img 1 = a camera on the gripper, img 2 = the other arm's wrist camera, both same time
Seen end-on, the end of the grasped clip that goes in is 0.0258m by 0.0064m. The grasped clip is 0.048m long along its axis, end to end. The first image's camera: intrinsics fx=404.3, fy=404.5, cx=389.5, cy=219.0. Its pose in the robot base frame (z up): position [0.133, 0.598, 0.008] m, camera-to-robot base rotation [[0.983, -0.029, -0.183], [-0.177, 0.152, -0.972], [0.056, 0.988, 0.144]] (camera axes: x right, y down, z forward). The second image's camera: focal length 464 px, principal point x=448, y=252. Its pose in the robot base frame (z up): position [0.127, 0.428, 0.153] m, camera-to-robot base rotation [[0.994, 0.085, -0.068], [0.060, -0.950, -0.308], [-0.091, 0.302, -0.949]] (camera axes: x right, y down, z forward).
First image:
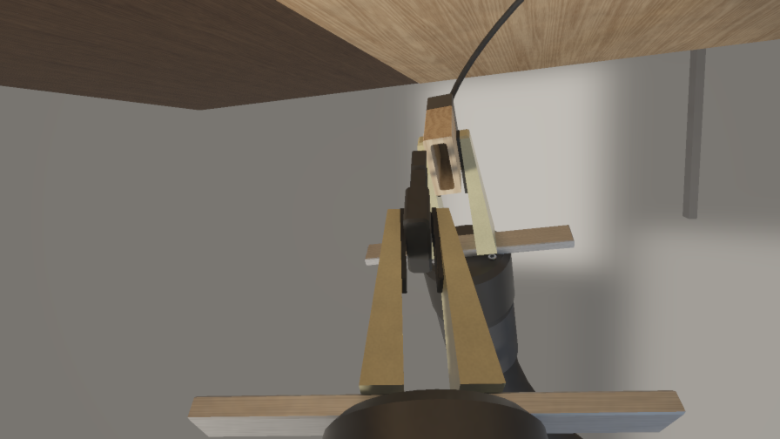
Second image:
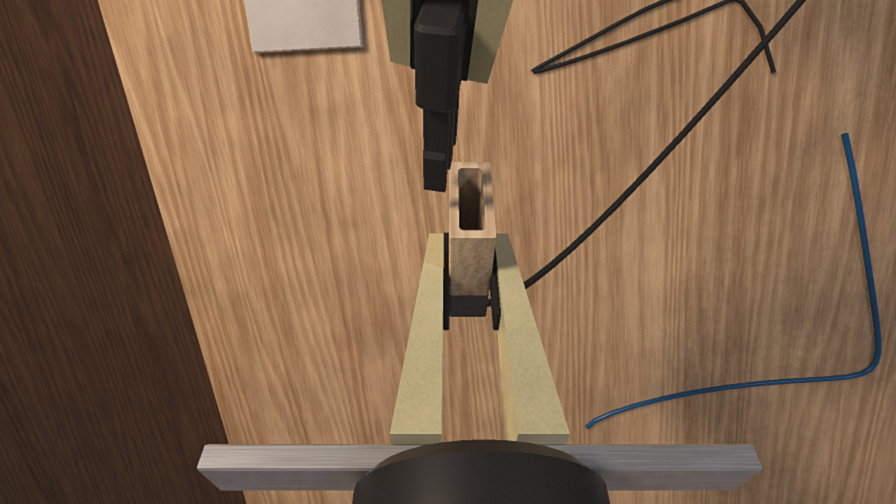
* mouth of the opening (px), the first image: x=443, y=167
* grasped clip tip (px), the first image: x=420, y=171
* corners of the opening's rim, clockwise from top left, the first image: x=429, y=145, x=446, y=142, x=455, y=188, x=439, y=190
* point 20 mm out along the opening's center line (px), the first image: x=442, y=194
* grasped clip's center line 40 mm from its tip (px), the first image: x=418, y=233
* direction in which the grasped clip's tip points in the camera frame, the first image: [0.07, -0.68, 0.73]
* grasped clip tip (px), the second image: x=440, y=163
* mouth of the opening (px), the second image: x=471, y=197
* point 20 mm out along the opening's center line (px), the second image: x=473, y=144
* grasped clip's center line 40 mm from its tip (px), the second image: x=445, y=33
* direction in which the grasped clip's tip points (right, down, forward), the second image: [-0.04, 0.61, 0.79]
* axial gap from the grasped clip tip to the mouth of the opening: 8.6 mm
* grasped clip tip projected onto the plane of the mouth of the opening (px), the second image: x=441, y=184
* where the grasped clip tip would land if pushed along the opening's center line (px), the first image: x=421, y=161

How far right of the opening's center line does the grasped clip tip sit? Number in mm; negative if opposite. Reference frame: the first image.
-10.3

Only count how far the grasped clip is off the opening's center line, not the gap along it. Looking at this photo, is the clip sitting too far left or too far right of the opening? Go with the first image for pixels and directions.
It's sitting too far left.

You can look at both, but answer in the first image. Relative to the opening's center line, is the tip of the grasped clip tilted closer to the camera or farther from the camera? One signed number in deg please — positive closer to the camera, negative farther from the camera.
1

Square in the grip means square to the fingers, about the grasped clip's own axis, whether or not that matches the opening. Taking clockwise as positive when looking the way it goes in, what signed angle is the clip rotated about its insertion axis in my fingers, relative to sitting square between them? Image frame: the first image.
-4°

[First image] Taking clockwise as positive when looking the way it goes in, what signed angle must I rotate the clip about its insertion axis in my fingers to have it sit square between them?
4°

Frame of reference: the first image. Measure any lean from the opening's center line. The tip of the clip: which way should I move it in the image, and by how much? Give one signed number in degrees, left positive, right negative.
-2°

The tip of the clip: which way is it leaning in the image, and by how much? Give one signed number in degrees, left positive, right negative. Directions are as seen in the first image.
2°

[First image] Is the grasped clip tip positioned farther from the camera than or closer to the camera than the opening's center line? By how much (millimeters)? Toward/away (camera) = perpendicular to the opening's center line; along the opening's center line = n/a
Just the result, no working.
closer, 3.1 mm

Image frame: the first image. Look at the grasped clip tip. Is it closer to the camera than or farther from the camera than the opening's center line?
closer

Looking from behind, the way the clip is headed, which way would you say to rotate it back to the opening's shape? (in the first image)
Counterclockwise.

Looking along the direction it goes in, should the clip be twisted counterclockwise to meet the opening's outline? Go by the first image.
Yes.

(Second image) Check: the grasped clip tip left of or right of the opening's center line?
left
